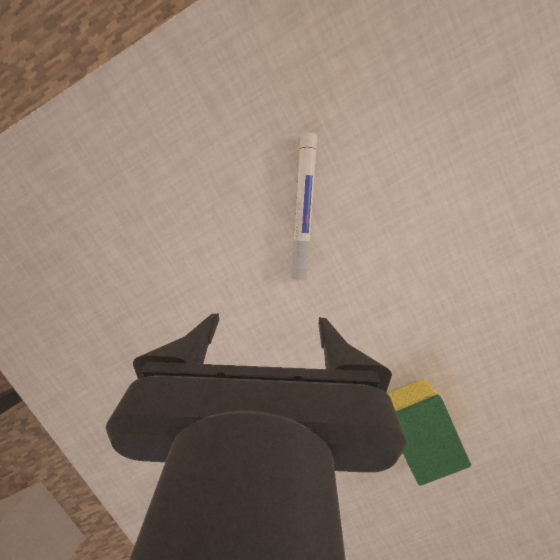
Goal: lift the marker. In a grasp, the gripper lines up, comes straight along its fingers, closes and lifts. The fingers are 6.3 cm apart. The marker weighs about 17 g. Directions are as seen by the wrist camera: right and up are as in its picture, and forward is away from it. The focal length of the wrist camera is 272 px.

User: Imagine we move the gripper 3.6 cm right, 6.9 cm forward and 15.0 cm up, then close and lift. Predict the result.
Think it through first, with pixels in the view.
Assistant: Open fingertips: (276, 137) and (348, 138)
Their height above the table: 3.0 cm
Way in: clear.
Between the pads: nothing. They close 1.4 cm short of it.
Answer: The fingers miss it, and close on air.

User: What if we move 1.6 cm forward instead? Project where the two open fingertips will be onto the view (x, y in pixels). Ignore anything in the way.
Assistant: (224, 313) and (315, 316)

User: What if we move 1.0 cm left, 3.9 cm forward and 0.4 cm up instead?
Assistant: (217, 304) and (297, 307)

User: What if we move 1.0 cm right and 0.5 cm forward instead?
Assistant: (236, 315) and (333, 319)

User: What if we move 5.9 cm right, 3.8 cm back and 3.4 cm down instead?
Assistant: (321, 395) and (450, 401)

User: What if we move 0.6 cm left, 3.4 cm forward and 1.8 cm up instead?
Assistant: (221, 286) and (304, 289)

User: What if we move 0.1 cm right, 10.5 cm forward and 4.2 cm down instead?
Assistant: (243, 343) and (305, 345)

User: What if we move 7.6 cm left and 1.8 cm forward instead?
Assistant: (117, 312) and (206, 316)

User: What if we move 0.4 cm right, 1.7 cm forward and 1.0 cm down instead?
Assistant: (230, 327) and (320, 330)
